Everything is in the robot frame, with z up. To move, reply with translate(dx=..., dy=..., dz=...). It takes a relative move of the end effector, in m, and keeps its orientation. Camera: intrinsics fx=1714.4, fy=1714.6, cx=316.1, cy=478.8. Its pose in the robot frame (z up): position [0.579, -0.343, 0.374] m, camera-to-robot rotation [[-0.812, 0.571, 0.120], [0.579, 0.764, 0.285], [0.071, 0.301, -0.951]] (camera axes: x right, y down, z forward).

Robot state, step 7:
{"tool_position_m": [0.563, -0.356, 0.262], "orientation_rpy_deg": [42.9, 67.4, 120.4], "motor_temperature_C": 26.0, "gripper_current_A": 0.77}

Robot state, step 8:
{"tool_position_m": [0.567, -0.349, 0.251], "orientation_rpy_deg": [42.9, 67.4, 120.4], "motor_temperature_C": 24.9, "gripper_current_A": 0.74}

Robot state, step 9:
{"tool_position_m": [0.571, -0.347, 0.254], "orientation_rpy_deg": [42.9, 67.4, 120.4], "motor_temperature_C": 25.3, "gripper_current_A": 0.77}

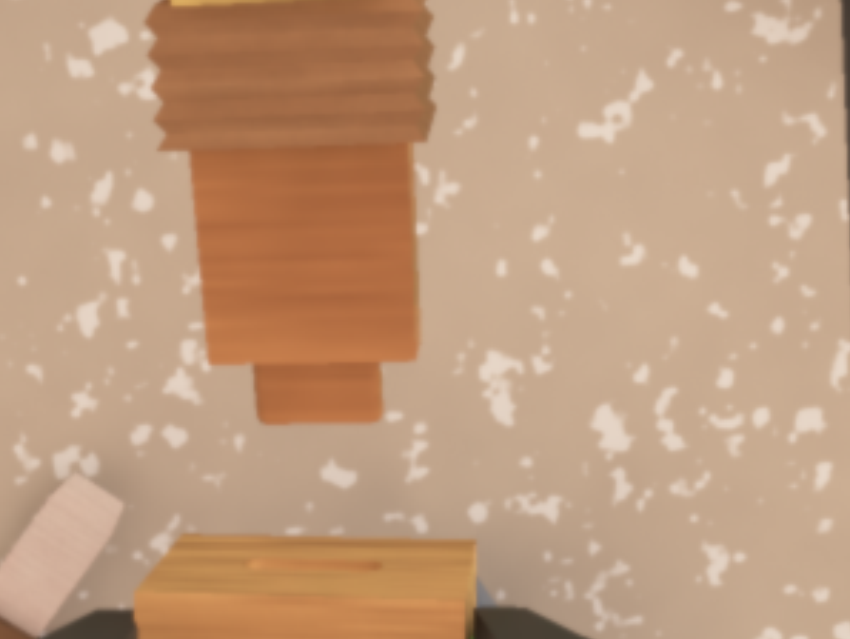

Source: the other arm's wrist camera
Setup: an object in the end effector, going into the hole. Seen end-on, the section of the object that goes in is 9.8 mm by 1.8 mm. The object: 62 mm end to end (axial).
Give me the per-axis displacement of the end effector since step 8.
[0.004, 0.002, 0.003]
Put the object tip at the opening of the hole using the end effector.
translate(dx=0.007, dy=0.010, dz=-0.001)
